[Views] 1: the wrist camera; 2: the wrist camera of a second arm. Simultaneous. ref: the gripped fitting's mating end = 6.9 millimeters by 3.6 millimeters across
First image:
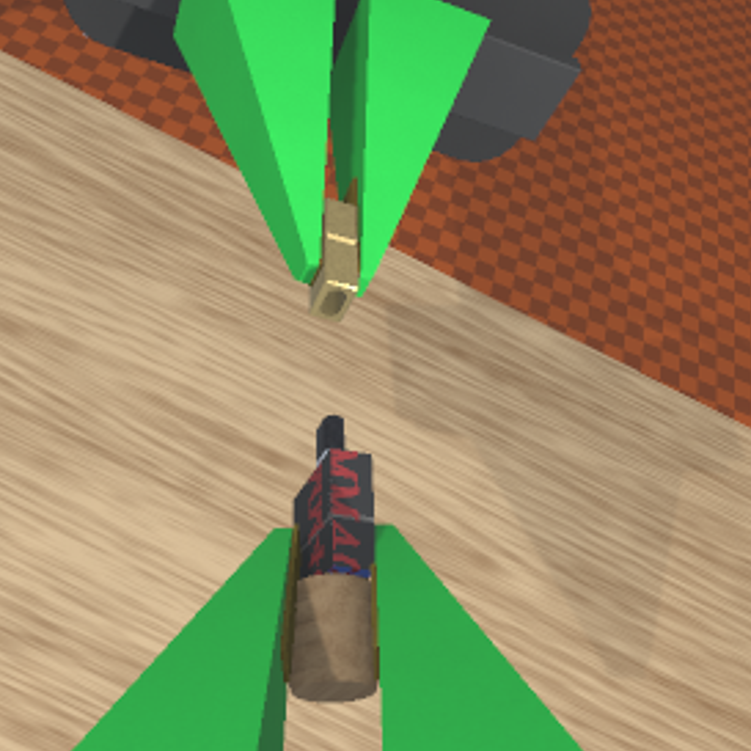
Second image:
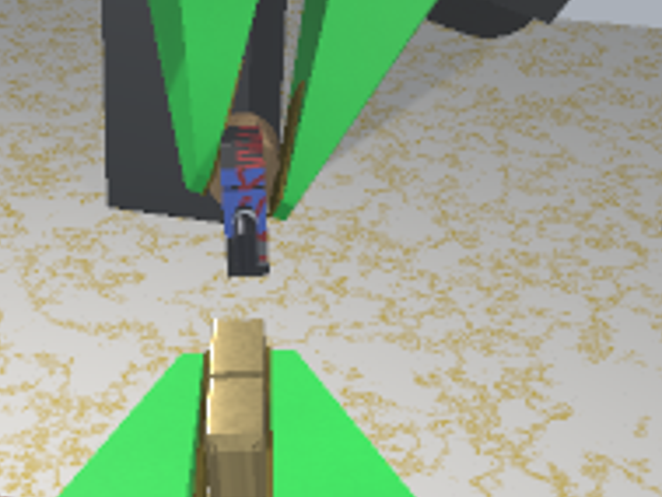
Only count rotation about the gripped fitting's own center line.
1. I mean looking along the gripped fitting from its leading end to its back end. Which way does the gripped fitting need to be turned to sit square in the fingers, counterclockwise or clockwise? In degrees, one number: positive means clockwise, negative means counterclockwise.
+23

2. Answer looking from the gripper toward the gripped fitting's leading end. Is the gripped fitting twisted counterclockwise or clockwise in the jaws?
clockwise
